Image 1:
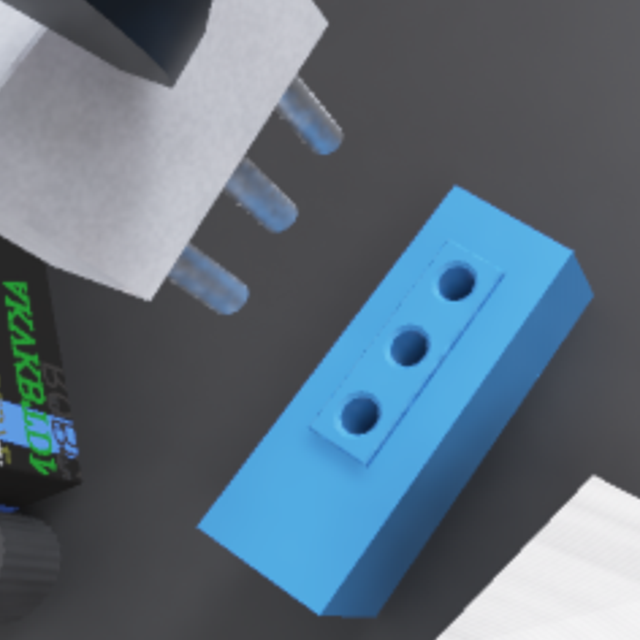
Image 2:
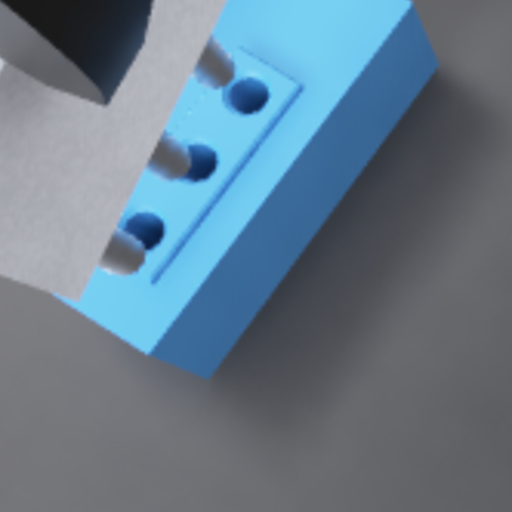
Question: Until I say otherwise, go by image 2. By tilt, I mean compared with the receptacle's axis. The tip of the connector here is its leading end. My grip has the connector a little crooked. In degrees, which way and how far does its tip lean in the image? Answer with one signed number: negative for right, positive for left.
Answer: 3°

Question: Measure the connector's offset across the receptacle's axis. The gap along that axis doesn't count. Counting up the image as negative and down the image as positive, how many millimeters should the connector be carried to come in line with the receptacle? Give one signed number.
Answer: -10 mm

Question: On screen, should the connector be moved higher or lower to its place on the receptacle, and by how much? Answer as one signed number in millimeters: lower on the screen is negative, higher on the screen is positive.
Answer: +10 mm

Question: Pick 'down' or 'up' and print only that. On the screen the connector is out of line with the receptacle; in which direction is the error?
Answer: down

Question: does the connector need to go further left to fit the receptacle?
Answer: yes

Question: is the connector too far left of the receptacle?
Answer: no

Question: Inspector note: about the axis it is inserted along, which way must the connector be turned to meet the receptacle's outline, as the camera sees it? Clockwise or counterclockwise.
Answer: clockwise

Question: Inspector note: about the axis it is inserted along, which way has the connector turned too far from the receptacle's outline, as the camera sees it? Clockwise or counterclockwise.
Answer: counterclockwise

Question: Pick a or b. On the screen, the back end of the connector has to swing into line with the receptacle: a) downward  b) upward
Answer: b

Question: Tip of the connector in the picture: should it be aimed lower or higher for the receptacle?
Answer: lower
